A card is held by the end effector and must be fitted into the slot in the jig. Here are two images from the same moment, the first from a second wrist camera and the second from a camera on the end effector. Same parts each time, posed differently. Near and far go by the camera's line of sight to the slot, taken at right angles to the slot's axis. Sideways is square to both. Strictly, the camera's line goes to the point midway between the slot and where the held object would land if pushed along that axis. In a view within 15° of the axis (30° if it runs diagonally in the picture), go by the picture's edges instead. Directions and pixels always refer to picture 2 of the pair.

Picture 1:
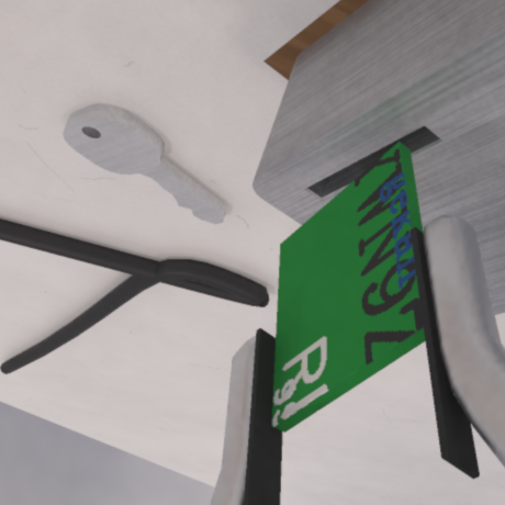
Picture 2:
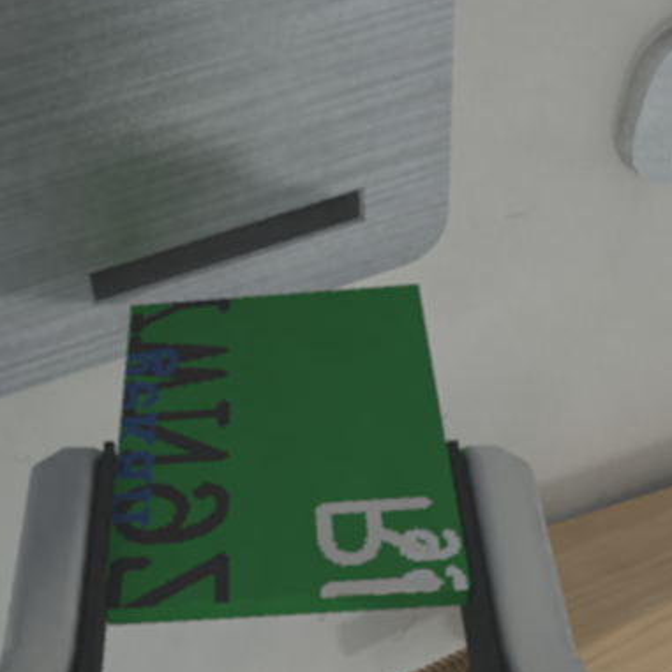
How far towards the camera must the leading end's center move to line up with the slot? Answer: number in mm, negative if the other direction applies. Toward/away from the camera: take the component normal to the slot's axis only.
+2.4

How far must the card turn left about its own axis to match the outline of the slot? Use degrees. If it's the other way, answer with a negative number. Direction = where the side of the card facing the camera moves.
0
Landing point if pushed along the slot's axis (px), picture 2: [245, 262]
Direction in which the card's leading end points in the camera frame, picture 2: [0.00, -0.71, 0.71]

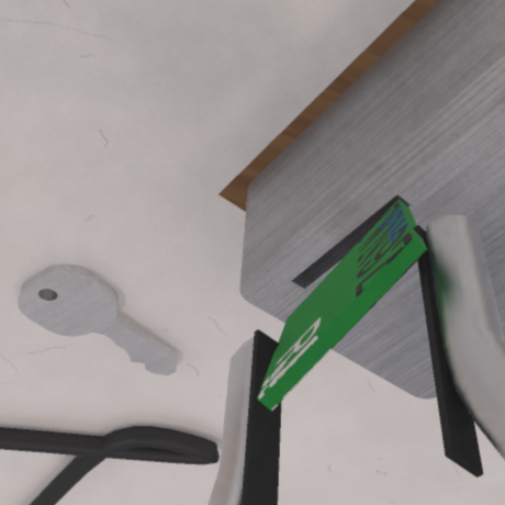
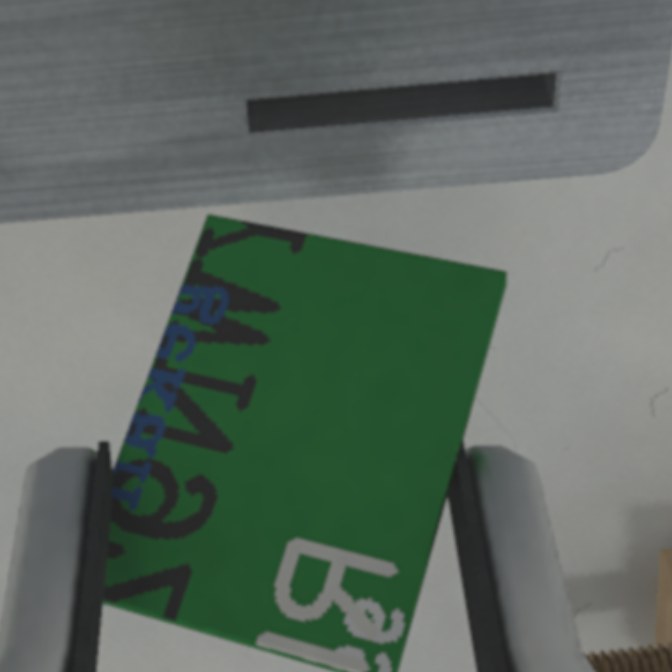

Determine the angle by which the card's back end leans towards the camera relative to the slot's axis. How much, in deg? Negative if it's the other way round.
-24

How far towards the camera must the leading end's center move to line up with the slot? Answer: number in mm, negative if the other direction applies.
+4.8

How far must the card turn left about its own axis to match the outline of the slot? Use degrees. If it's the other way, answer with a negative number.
-1
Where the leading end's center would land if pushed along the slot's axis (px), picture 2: [344, 168]
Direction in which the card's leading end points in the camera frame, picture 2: [0.31, -0.90, 0.29]

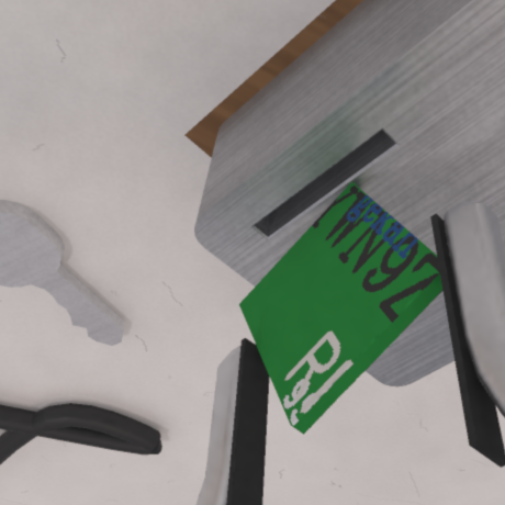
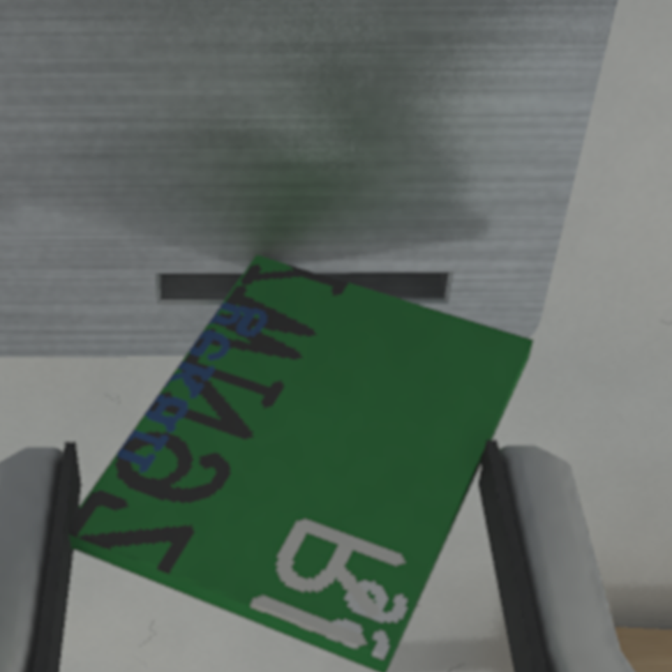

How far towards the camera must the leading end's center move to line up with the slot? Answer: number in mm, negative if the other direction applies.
-2.0

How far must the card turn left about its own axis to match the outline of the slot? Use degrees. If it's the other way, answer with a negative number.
0
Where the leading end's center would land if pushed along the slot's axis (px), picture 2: [384, 262]
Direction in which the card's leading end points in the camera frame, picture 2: [0.43, -0.69, 0.58]

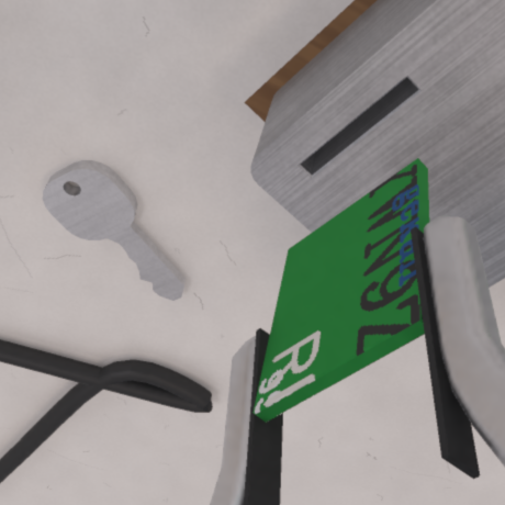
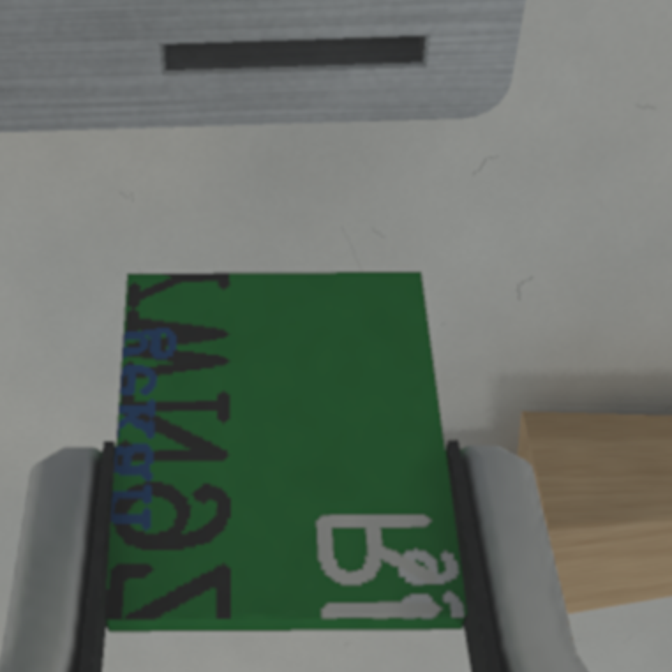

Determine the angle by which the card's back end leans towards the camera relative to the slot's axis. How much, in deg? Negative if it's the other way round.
0

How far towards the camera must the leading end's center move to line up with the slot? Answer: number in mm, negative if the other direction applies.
+0.9

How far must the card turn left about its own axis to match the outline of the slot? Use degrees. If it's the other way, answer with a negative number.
+2
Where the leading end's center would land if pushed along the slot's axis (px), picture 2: [266, 65]
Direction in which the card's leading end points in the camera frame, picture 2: [0.00, -0.80, 0.60]

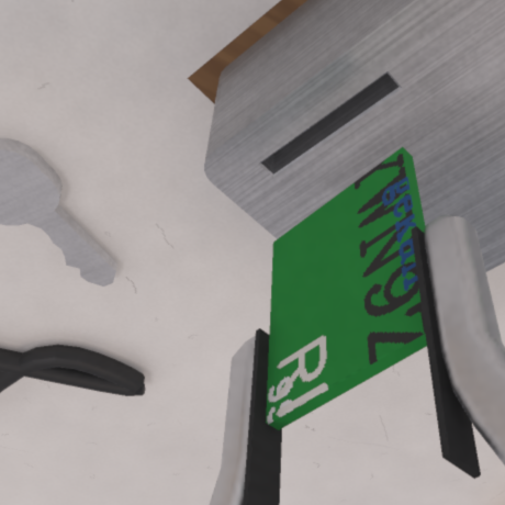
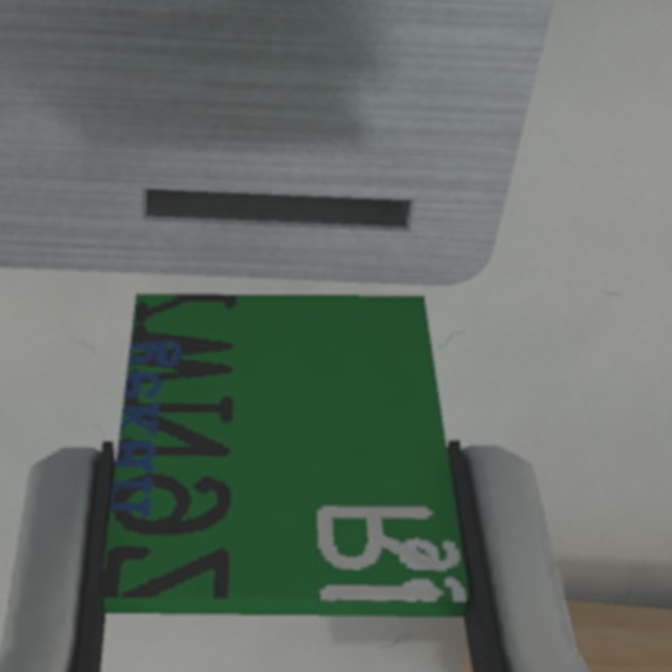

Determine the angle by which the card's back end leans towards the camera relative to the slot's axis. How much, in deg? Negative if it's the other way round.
0

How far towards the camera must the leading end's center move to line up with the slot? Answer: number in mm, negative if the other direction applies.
-1.9

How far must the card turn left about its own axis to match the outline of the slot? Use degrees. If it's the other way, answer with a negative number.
-3
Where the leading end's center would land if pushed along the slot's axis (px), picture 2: [274, 193]
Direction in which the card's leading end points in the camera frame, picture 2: [0.02, -0.71, 0.71]
